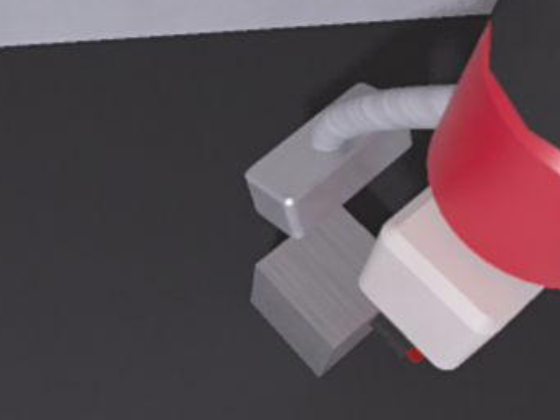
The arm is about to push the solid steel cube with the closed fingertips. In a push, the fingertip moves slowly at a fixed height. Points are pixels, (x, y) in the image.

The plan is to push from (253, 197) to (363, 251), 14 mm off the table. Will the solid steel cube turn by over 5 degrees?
Yes

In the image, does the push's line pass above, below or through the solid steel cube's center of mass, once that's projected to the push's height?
Above it

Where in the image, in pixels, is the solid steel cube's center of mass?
(327, 290)
